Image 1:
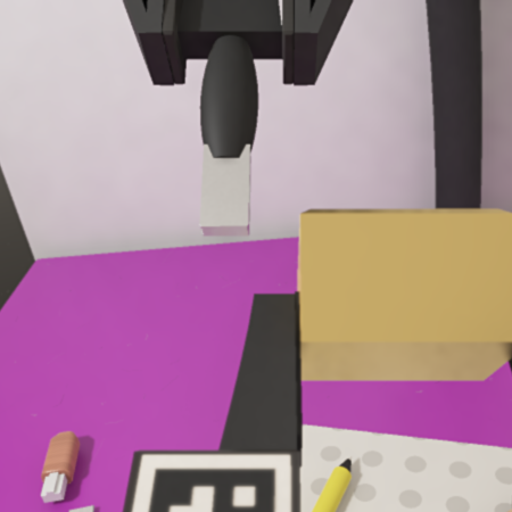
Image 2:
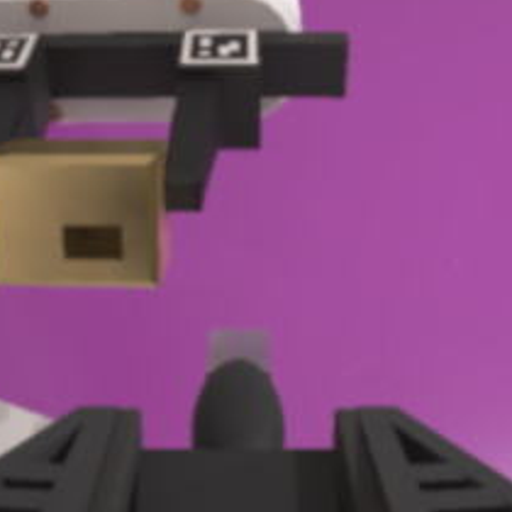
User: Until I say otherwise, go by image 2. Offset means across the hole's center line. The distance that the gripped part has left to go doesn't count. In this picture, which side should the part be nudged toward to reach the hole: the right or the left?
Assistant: It should be nudged toward the left.
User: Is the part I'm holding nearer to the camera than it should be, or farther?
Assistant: It's farther than it should be.
